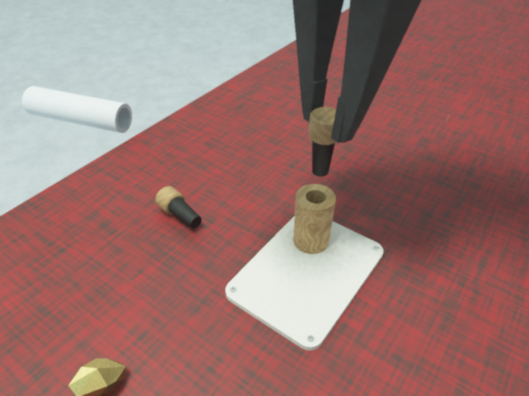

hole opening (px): [315, 196]
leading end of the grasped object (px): [320, 171]
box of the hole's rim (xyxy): [305, 190, 326, 203]
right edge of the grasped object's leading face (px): [328, 172]
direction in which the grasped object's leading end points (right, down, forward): [0.00, 0.74, 0.67]
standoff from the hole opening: 19.8 mm
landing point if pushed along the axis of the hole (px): [317, 197]
